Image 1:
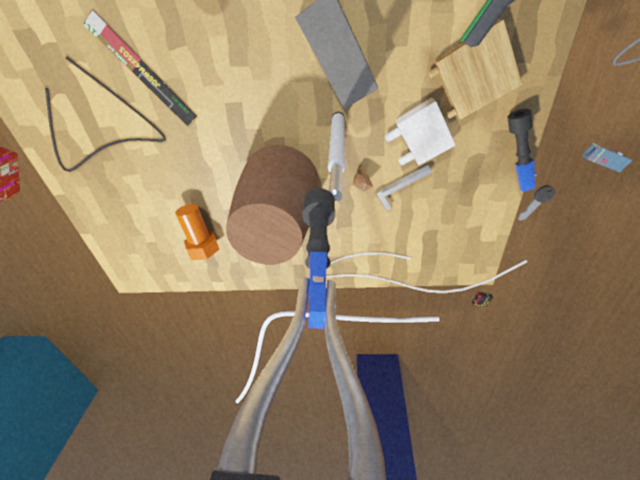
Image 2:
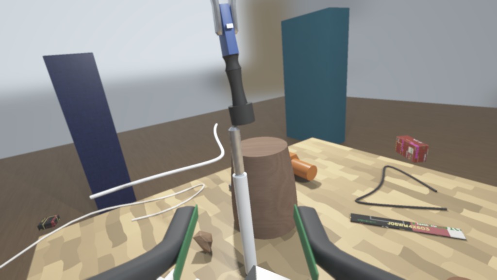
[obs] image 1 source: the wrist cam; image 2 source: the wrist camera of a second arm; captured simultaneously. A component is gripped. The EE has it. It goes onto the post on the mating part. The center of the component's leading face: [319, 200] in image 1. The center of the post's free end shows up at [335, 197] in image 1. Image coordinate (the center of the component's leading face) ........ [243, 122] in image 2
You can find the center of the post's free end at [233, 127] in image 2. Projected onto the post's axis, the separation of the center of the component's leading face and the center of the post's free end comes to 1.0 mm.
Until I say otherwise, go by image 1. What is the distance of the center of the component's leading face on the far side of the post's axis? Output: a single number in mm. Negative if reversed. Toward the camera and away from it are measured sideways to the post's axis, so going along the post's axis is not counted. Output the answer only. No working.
2.3

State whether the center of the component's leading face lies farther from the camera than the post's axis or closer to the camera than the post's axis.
Farther

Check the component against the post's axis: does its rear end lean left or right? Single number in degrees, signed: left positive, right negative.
-3

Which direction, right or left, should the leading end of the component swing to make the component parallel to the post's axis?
Right

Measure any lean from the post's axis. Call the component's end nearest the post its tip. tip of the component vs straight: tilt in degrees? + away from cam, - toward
-5°

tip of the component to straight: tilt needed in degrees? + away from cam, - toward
+5°

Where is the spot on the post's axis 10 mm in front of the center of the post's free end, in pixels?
[335, 206]

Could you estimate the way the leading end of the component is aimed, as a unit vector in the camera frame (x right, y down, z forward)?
[0.01, -0.68, 0.73]

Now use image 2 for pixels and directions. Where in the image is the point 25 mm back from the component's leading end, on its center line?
[237, 89]

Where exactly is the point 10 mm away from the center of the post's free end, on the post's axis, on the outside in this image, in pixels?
[231, 113]

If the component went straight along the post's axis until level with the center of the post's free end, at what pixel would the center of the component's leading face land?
[243, 123]

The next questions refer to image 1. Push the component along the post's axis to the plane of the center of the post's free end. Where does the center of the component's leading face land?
[319, 199]
